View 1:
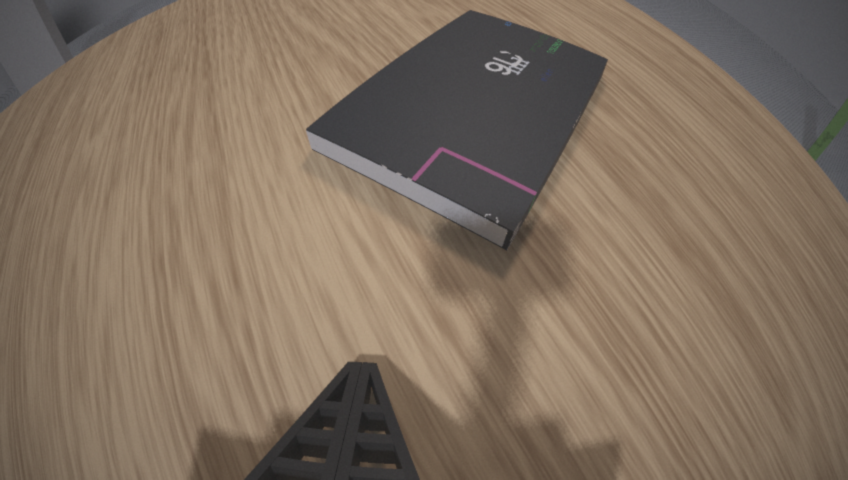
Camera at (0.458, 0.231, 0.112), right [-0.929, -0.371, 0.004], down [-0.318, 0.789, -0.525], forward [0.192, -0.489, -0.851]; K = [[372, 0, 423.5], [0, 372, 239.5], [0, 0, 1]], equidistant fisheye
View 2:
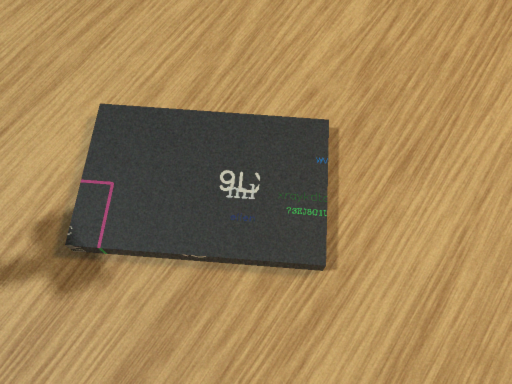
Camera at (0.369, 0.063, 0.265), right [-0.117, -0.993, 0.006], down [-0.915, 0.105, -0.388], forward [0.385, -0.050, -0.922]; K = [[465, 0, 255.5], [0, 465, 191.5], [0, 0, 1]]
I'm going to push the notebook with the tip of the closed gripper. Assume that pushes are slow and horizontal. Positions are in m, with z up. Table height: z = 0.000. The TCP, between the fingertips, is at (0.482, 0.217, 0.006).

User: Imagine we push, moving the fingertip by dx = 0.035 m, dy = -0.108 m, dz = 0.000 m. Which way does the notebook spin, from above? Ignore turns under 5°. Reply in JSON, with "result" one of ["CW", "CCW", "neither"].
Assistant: {"result": "CW"}
